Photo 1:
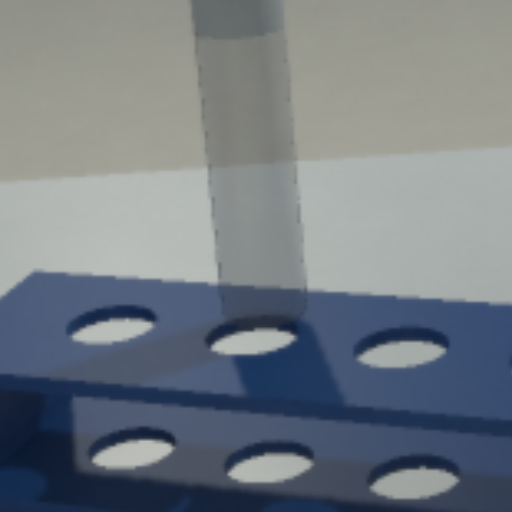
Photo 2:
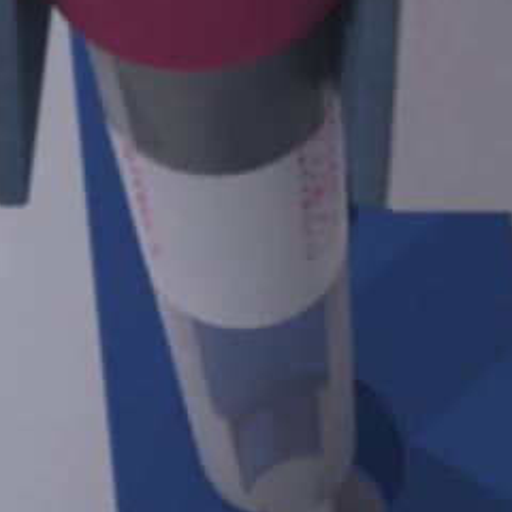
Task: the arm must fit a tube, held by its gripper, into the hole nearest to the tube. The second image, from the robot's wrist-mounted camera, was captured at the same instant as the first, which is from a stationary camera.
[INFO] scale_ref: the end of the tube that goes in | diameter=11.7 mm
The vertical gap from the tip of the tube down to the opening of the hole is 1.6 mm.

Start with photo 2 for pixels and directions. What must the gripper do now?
Swing the tube's top 4° right, pivoting on its tip. Move the tube 3.5 mm right. Then slide it straight in.
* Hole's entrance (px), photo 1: x=252, y=335
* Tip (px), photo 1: x=265, y=314
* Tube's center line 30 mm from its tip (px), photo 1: x=245, y=97
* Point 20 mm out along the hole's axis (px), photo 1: x=233, y=195
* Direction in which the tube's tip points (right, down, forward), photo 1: [0.07, 0.90, 0.43]
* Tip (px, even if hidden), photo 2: x=277, y=443
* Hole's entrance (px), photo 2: x=323, y=452
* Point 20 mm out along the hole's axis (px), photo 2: x=335, y=358
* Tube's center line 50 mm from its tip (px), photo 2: x=230, y=144
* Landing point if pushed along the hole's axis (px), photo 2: x=276, y=449
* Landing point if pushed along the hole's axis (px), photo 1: x=266, y=324

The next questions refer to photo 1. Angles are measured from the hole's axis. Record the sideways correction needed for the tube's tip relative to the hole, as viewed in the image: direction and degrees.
Right, 2°

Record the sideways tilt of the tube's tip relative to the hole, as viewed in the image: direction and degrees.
Left, 2°
